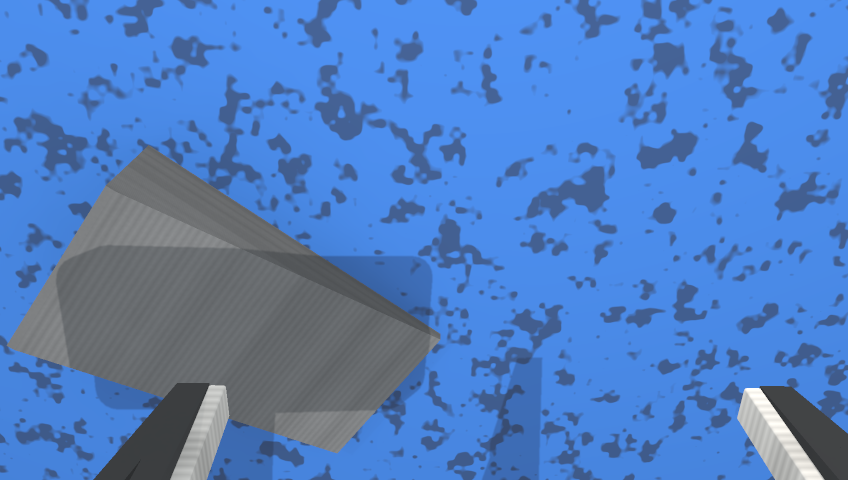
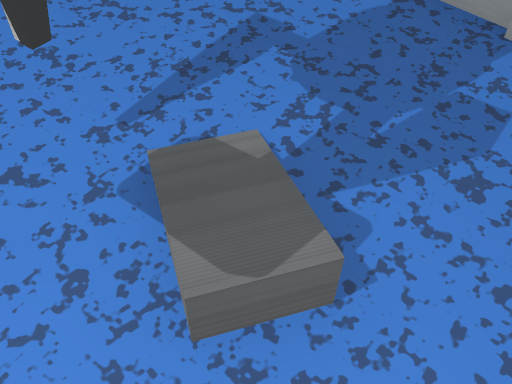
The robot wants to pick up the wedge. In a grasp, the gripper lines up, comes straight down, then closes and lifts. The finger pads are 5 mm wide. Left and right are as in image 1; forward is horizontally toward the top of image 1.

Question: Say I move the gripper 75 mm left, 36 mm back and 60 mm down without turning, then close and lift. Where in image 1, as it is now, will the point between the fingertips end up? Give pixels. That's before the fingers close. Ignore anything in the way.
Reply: [118, 366]

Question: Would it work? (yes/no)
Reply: no

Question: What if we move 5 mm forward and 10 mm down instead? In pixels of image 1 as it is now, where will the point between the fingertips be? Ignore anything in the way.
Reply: [480, 324]
